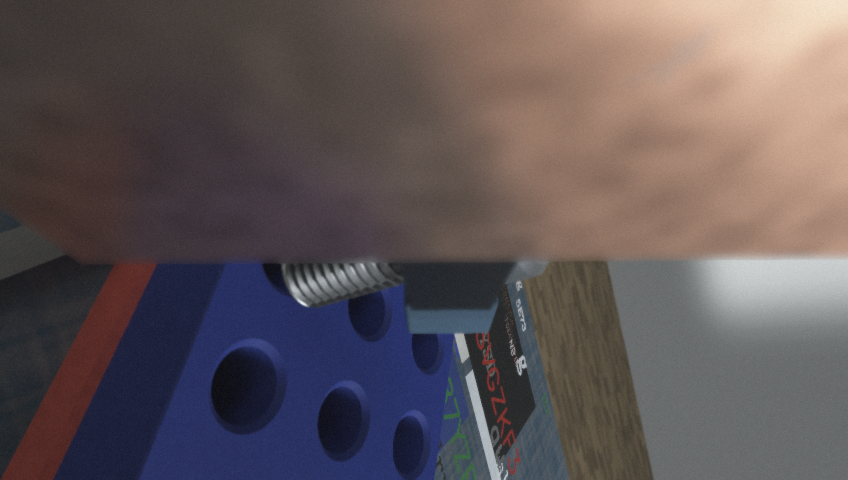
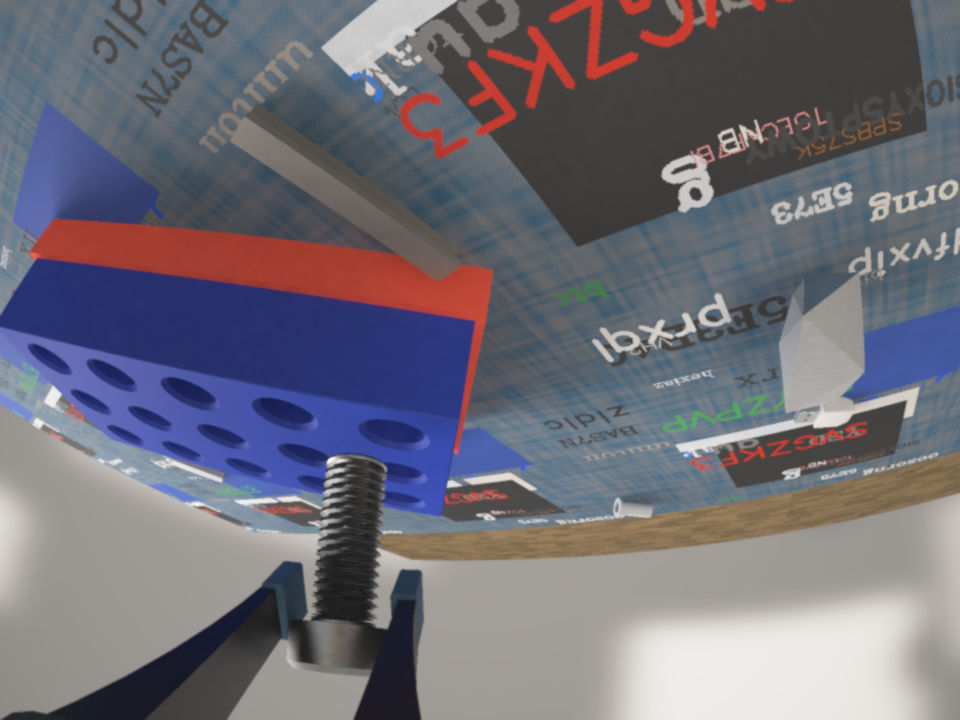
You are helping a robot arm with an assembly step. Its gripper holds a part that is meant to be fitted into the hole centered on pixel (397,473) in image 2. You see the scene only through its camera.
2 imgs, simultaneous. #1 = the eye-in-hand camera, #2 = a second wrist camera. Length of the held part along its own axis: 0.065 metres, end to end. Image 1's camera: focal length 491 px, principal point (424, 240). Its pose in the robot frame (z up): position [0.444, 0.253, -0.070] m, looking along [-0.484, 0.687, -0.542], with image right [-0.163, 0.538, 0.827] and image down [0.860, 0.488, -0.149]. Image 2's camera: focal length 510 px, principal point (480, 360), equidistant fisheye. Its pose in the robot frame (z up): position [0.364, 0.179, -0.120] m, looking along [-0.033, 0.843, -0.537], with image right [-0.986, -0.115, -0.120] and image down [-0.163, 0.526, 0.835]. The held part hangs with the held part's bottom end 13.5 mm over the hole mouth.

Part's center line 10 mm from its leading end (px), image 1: (333, 264)
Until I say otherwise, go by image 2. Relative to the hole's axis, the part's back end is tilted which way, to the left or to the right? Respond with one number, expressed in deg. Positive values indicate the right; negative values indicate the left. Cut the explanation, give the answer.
6
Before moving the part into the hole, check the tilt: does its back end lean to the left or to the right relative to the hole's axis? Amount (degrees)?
6 degrees right
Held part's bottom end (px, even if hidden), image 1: (307, 273)
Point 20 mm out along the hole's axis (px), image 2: (388, 520)
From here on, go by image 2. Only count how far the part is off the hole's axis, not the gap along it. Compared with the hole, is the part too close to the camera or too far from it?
Too close
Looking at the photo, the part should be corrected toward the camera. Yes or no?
No
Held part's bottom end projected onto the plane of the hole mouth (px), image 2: (366, 426)
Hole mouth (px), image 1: (371, 307)
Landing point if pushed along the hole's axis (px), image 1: (274, 278)
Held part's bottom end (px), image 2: (357, 464)
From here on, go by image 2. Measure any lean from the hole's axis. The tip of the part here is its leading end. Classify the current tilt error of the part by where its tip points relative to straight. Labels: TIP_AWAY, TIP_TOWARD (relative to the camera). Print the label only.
TIP_AWAY
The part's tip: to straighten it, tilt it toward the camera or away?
Toward, by 3°.
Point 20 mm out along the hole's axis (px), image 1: (417, 303)
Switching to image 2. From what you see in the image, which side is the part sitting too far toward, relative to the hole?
The left
